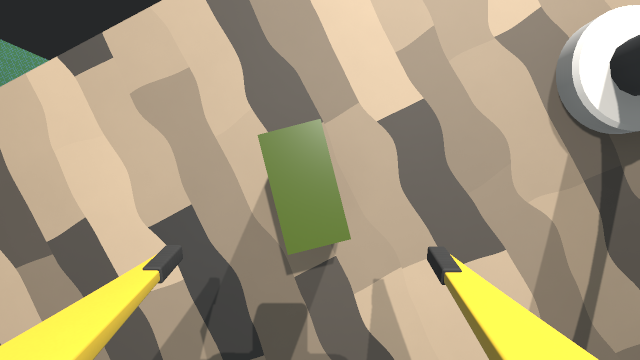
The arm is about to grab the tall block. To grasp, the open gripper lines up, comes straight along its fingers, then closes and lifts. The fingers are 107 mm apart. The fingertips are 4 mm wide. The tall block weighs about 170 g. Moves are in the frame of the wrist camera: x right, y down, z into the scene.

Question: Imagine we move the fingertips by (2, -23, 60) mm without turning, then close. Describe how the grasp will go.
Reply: It's held firmly, and lifts cleanly.

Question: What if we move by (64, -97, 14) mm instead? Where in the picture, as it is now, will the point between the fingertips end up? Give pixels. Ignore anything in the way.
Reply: (439, 45)

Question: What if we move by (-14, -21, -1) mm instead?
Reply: (271, 205)

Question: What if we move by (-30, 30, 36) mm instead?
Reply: (252, 294)

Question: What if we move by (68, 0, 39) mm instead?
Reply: (431, 237)
